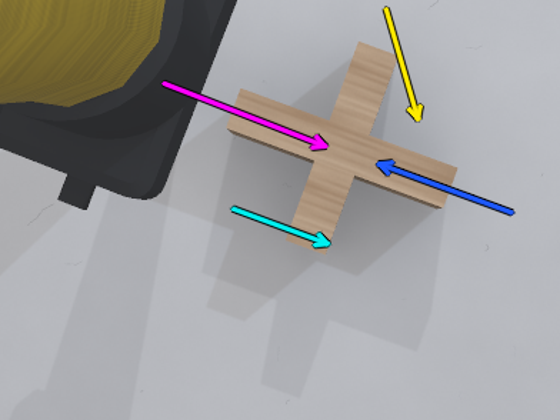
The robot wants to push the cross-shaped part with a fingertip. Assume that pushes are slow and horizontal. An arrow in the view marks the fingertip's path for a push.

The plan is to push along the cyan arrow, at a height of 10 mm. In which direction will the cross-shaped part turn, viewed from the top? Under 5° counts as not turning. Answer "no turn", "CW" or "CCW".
CCW
